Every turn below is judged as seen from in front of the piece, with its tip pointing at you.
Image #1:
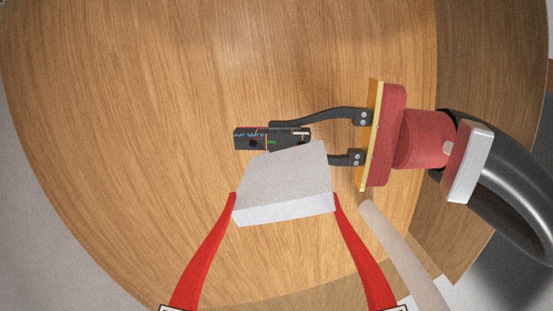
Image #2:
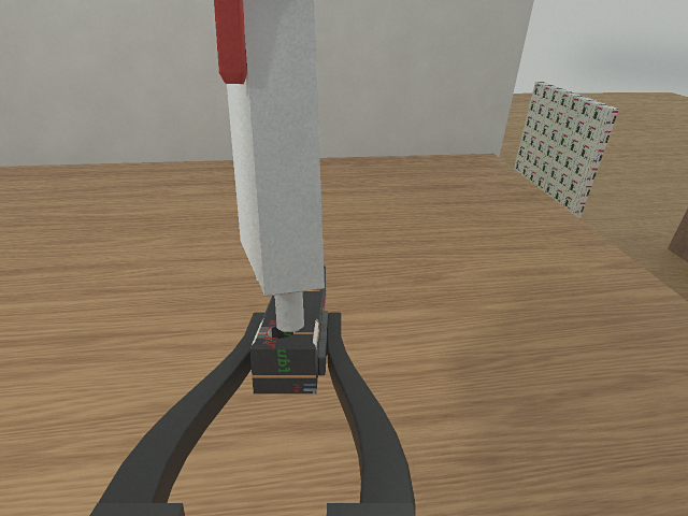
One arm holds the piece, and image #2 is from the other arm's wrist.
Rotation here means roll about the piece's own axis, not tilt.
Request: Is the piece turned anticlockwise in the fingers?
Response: No

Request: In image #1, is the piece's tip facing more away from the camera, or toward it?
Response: Away

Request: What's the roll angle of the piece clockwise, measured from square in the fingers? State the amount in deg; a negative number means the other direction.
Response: 18

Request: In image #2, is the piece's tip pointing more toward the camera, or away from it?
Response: Away
